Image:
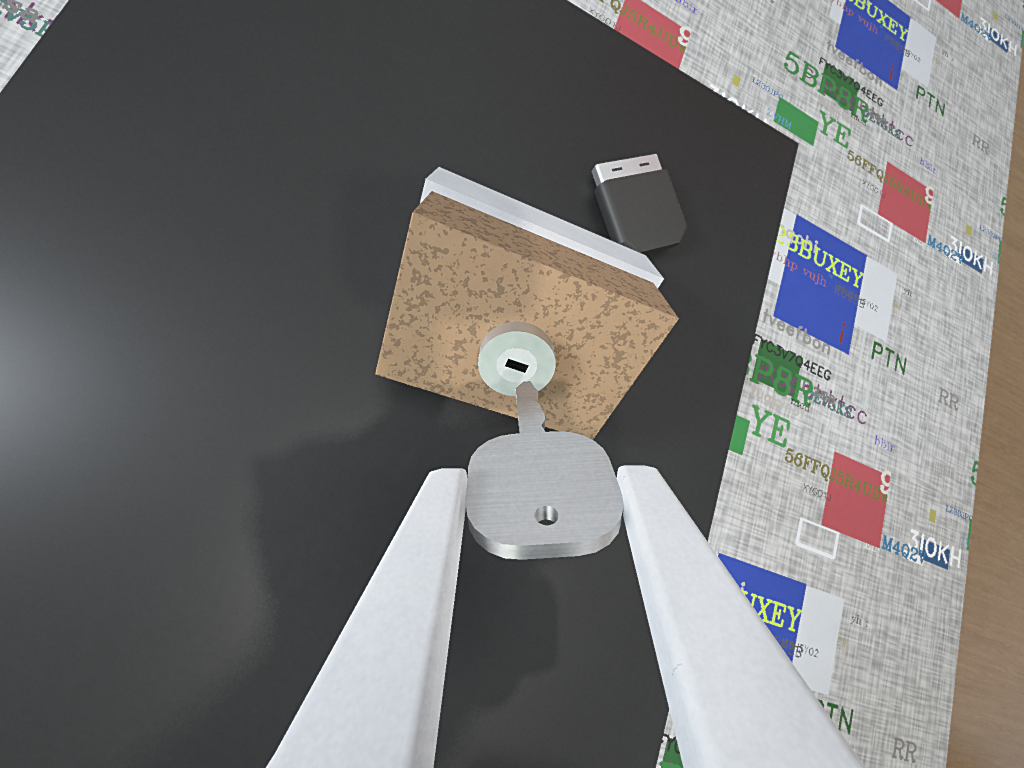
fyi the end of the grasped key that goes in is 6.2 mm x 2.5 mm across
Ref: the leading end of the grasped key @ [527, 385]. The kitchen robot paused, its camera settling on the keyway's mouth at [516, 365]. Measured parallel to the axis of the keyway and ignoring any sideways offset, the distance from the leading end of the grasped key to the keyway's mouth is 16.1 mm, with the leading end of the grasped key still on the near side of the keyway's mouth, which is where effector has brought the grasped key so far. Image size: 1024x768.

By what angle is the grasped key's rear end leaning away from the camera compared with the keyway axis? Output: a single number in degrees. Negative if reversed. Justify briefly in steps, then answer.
Tip at [527, 385]
30 mm back along its center line: [538, 466]
If it were straight, that would be at [529, 474]
The difference has a component of 7.6 px towards the camera
At about 3.44 px/mm, that's 7.6 / 3.44 = 2.2 mm
Its rear end leans asin(2.2 / 30) = 4° that way, so its tip points away from the camera
Final answer: -4
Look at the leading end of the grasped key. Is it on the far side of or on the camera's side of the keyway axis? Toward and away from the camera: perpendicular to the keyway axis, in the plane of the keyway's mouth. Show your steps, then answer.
Tip at [527, 385], keyway at [516, 365]
Gap along the axis ≈ 16.1 mm
Pushed straight in, it lands at [526, 352]
Its miss has a component of 12.7 px towards the camera
Scale that way ≈ 2.85 px/mm
Offset = 12.7 / 2.85 = 4.5 mm
Final answer: Camera's side
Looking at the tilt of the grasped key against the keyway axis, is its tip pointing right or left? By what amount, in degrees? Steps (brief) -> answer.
Tip at [527, 385]
30 mm back along its center line: [538, 466]
If it were straight, that would be at [529, 474]
The difference has a component of 8.9 px right
At about 5.06 px/mm, that's 8.9 / 5.06 = 1.8 mm
Its rear end leans asin(1.8 / 30) = 3° that way, so its tip points left
Final answer: 3 degrees left
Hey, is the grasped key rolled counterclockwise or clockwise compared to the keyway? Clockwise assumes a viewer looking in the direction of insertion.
Counterclockwise
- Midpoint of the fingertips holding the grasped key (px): [541, 477]
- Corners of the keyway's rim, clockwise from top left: [508, 358], [529, 365], [525, 373], [504, 366]
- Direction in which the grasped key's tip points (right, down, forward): [-0.04, -0.53, 0.85]
